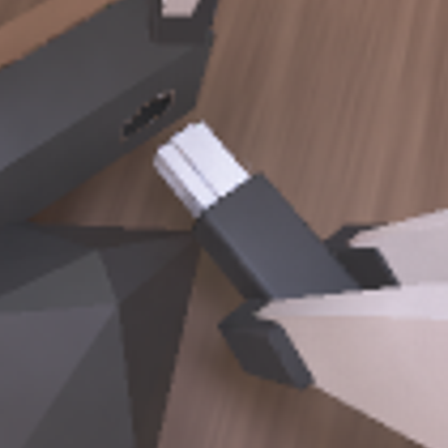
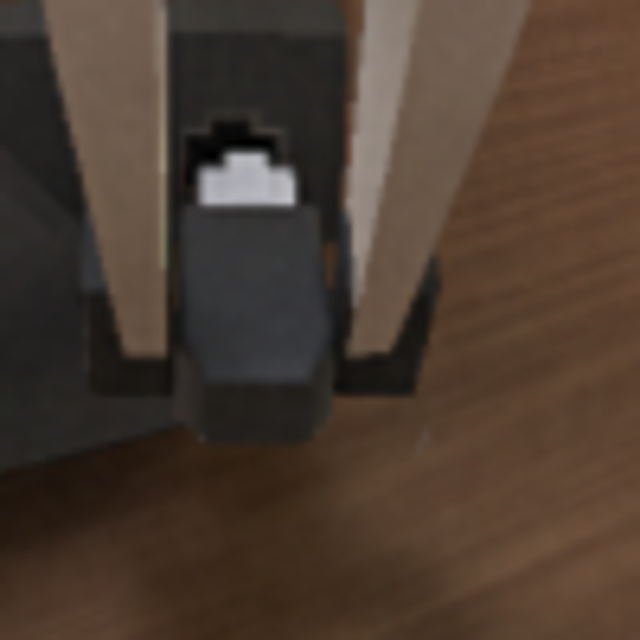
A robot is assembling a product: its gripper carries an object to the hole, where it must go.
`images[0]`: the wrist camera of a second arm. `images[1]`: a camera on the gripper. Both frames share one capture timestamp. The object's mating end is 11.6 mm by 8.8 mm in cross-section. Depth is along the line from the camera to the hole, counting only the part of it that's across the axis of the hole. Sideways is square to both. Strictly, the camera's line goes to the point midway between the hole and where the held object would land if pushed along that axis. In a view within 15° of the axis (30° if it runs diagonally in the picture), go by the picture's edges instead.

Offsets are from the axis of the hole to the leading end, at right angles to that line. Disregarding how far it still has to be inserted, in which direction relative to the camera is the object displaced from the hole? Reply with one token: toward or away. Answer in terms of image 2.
away
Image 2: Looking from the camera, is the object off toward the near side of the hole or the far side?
Far side
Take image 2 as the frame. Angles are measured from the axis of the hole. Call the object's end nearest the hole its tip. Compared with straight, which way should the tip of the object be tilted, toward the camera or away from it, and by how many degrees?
Away from the camera, 4°
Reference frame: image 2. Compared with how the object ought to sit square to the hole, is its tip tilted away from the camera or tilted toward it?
Toward it
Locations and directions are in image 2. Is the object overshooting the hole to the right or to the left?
right
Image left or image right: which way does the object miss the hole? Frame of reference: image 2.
Image right
